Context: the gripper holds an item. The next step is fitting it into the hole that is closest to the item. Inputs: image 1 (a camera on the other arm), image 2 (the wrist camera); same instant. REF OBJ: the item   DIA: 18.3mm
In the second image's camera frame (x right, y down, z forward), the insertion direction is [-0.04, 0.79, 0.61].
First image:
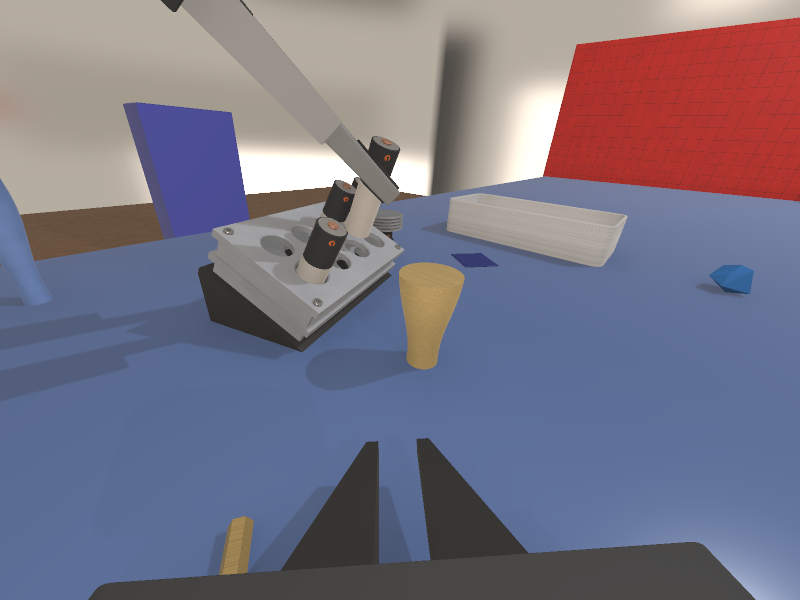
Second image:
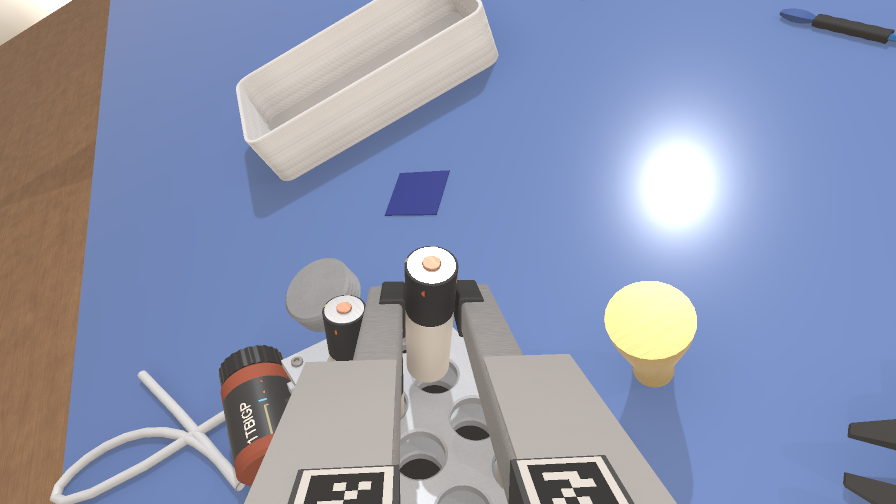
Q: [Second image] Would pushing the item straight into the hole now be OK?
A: Not yet. Swing the item's rear end 9° to the far side, pivoting on its tip. Shift the item 3 mm right and 5 mm to the far side. Then push it straight in.
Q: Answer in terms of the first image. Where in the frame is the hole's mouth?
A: (357, 247)
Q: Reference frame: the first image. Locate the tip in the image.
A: (357, 231)
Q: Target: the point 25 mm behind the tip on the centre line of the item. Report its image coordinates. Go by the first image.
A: (367, 201)
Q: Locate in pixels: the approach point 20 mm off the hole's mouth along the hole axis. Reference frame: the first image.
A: (368, 226)
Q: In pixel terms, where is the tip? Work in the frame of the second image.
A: (427, 364)
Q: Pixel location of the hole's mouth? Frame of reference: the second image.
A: (435, 373)
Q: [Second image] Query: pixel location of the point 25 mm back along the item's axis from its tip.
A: (429, 331)
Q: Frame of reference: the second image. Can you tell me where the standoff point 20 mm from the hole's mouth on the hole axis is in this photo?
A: (436, 343)
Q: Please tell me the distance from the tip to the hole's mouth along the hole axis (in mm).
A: 12
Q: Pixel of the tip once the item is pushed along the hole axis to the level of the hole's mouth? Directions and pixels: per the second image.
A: (427, 381)
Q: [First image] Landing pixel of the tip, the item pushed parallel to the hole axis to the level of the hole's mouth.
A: (350, 243)
